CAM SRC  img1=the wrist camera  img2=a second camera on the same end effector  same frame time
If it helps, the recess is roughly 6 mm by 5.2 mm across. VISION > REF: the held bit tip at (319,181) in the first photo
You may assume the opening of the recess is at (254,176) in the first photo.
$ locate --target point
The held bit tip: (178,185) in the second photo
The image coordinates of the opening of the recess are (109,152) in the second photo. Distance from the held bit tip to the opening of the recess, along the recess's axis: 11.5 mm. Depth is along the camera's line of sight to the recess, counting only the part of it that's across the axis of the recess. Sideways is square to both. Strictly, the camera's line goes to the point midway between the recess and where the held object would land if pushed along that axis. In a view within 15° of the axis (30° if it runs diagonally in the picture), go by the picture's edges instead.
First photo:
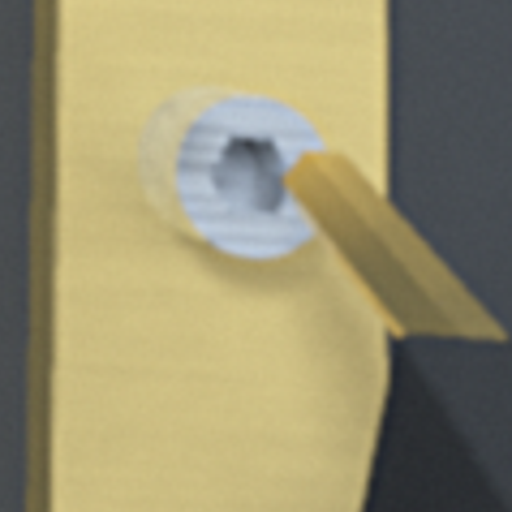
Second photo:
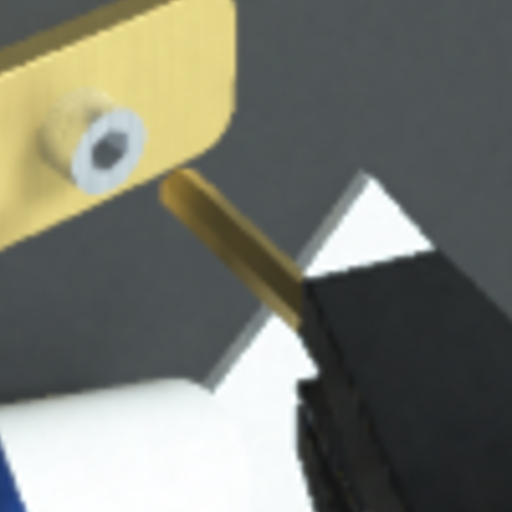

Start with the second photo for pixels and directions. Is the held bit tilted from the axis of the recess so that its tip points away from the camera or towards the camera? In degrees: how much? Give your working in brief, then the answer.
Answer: If it were straight, the held bit would be seen about 52° from end-on
It's seen about 37° from end-on
Its back end leans 52 - 37 = 15° towards the camera, so its tip points away from the camera
Answer: 15 degrees away
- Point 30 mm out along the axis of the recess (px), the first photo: (473,247)
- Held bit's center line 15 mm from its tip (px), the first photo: (400,277)
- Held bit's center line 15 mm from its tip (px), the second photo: (236,241)
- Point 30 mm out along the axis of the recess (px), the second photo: (277,266)
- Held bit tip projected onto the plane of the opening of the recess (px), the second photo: (117,144)
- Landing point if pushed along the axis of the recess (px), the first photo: (245,158)
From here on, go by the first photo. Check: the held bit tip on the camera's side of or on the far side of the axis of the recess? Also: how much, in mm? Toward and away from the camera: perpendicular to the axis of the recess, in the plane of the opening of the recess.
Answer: 0.9 mm to the camera's side
